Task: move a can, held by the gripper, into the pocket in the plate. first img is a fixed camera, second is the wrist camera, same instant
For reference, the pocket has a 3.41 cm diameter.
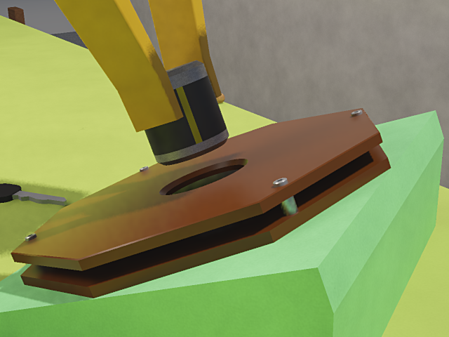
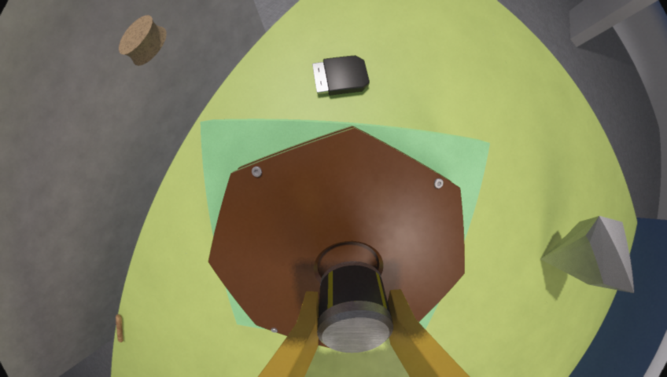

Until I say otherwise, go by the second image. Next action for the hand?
It's lined up and straight, so guide it straight in.

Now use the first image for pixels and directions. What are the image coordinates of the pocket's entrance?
(203, 176)

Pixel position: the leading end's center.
(194, 152)

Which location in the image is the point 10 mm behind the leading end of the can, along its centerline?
(185, 129)

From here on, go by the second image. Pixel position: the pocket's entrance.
(348, 269)

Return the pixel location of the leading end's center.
(351, 282)

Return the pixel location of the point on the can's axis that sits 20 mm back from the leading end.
(353, 312)

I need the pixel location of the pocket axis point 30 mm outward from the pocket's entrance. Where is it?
(352, 311)

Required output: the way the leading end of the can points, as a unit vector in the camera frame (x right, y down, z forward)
[0.00, -0.34, 0.94]

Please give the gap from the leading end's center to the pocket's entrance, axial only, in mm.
10

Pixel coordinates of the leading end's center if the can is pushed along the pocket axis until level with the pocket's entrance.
(349, 269)

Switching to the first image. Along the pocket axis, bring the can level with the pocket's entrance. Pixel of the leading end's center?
(203, 176)
